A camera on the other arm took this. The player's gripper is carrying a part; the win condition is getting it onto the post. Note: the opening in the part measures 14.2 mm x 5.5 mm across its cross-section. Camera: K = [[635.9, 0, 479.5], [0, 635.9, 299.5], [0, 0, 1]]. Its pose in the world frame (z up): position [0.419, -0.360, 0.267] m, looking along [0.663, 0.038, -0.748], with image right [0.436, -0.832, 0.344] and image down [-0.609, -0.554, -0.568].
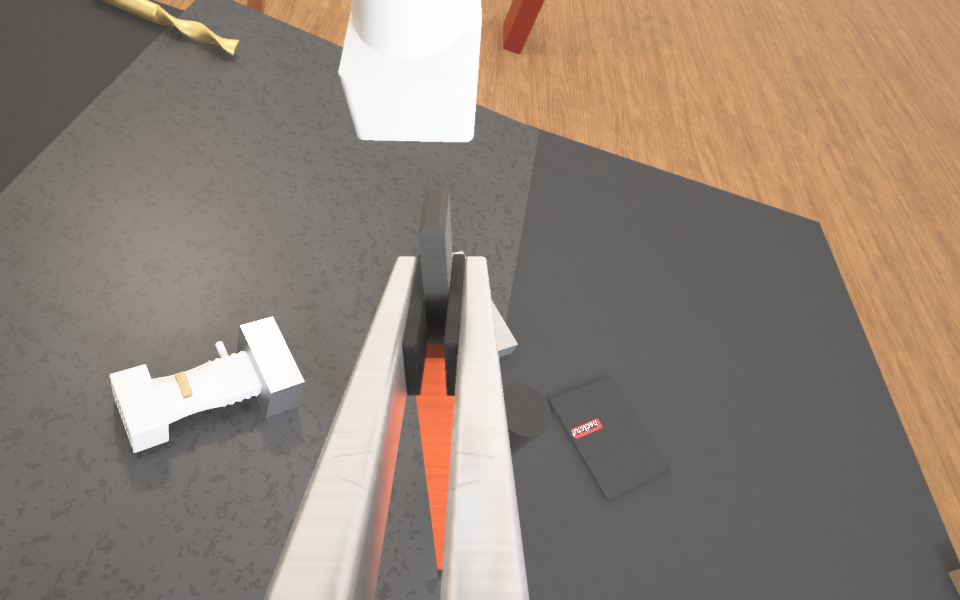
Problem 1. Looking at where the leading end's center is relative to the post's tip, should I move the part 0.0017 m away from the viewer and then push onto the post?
No. Tilt the part's tail end 3° to the right and 21° away from the viewer, pivoting on its leading end. Roll it 2° anticlockwise, as seen from its tail end. Then make that move, and slide it straight on.
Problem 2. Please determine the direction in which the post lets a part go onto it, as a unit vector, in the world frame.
[0.00, -0.39, -0.92]
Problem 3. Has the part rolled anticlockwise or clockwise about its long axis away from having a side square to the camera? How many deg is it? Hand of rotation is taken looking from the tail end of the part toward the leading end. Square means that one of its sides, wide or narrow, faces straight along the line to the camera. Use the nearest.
11° clockwise
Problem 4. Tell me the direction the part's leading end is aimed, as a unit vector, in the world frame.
[0.33, -0.24, -0.91]
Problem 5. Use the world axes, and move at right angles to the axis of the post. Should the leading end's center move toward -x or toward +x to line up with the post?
+x
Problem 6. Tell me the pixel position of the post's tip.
(433, 207)
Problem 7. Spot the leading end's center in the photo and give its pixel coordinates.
(422, 75)
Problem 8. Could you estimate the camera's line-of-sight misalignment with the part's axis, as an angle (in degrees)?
46
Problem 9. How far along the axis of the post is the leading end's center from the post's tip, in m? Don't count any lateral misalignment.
0.0239 m
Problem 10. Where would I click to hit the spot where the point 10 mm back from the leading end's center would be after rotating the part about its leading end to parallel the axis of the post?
(417, 3)
